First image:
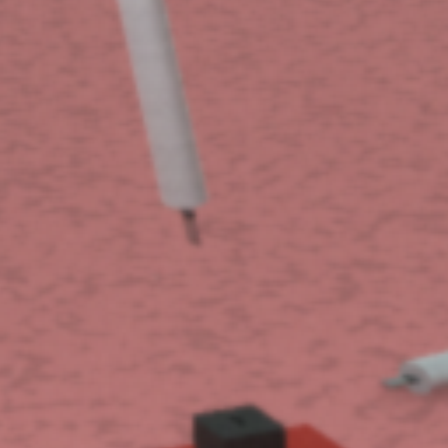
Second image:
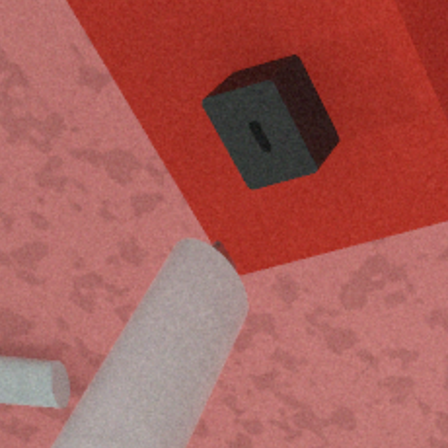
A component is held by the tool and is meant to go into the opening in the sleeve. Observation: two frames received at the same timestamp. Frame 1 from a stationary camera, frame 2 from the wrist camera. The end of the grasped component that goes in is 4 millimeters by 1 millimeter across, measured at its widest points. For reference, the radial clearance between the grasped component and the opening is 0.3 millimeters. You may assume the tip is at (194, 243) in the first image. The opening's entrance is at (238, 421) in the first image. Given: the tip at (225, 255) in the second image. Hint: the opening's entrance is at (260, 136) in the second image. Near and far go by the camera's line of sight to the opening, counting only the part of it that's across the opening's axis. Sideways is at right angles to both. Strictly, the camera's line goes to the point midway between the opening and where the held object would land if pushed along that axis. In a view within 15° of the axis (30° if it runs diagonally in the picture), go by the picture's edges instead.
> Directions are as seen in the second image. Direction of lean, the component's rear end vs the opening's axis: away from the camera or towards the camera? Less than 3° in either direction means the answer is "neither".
towards

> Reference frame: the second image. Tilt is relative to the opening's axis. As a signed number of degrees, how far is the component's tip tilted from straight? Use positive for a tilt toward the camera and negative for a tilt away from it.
-8°

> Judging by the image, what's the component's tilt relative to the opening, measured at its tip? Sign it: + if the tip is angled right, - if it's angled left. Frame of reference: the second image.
-4°

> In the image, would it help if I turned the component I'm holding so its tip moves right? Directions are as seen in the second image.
Yes

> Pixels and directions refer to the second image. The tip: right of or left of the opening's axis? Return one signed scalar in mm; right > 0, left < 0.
5.7

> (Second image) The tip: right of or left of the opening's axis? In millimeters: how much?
5.7 mm right
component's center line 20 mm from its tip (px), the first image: (166, 115)
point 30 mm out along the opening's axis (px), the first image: (228, 227)
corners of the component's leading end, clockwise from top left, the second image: (212, 242), (220, 239), (238, 268), (230, 271)
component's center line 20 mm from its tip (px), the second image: (179, 342)
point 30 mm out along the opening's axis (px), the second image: (163, 241)
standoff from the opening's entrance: 27.1 mm
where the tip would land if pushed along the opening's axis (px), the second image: (302, 159)
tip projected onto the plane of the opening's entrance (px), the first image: (204, 416)

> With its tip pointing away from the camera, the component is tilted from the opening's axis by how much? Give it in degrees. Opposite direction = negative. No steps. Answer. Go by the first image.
4

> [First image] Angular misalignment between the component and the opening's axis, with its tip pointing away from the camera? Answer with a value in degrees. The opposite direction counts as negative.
4

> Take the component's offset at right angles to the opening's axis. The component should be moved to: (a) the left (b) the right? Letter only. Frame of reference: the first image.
b
